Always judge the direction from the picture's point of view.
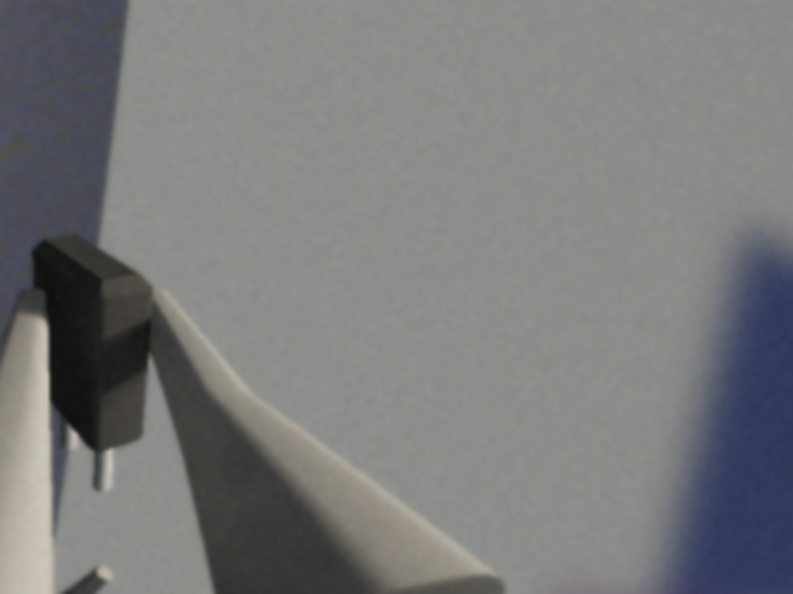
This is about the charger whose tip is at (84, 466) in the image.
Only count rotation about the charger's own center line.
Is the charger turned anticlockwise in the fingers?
yes
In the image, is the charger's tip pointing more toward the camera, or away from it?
away
